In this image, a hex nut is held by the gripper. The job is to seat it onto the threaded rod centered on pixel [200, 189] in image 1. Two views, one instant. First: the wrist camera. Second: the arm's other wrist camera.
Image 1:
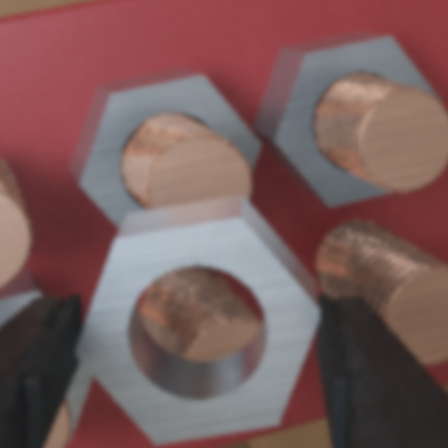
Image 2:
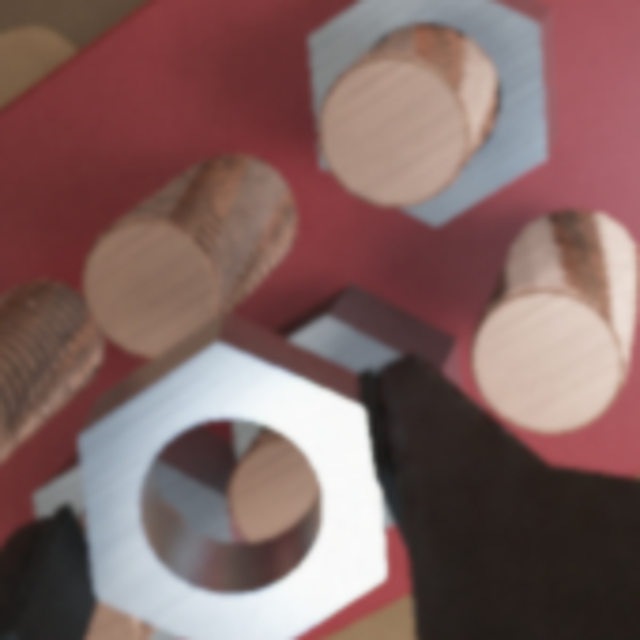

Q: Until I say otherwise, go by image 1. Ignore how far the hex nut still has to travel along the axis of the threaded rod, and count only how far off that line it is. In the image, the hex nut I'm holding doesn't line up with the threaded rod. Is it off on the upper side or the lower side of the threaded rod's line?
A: lower

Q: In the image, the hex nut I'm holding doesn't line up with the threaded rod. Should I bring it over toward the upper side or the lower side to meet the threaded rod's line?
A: upper

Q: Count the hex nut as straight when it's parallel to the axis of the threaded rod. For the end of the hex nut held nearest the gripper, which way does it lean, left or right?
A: left

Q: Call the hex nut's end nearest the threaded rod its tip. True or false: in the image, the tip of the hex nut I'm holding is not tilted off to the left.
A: True

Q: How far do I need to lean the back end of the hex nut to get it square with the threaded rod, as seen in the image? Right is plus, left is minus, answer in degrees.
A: 16°

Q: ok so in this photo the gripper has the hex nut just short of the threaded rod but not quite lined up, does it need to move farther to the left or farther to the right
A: farther to the right

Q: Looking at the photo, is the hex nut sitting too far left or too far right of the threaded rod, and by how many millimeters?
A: Too far left, 4.5 mm
